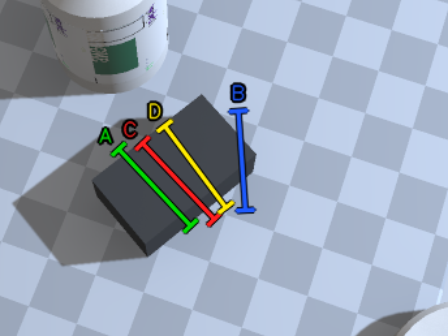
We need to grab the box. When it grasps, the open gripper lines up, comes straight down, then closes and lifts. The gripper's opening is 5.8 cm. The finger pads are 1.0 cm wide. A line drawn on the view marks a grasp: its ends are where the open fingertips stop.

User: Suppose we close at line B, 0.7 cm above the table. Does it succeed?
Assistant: No
